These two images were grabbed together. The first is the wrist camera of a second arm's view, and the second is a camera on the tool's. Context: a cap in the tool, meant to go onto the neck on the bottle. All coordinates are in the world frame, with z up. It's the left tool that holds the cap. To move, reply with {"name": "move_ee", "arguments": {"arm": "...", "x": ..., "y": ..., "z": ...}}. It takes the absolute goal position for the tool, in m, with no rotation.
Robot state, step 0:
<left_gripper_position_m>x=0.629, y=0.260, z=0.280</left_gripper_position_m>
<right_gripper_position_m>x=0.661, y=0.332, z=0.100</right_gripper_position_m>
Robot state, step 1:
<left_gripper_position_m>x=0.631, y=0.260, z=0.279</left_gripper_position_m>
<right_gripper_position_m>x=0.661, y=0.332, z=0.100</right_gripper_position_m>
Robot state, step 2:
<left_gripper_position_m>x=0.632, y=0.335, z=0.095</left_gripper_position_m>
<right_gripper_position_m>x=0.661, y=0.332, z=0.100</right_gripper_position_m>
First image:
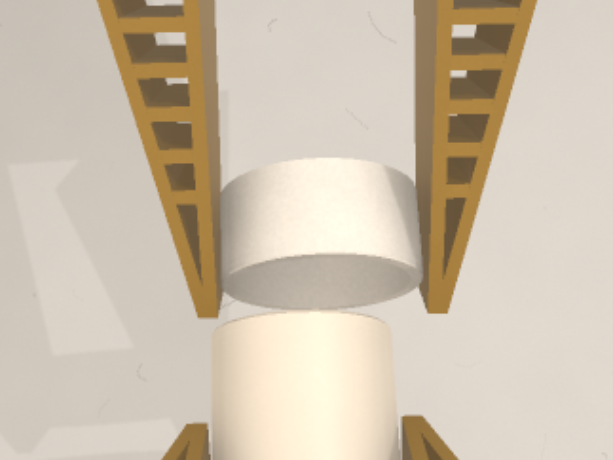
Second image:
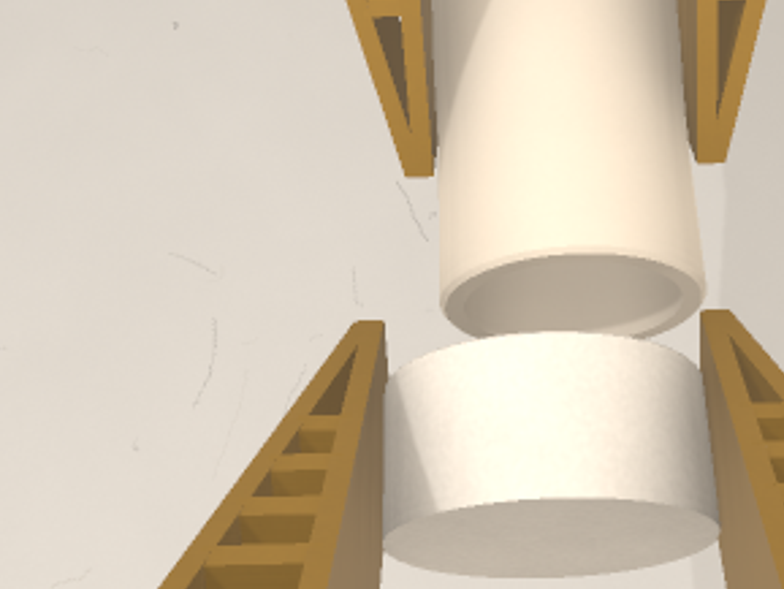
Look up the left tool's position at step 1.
x=0.631, y=0.260, z=0.279
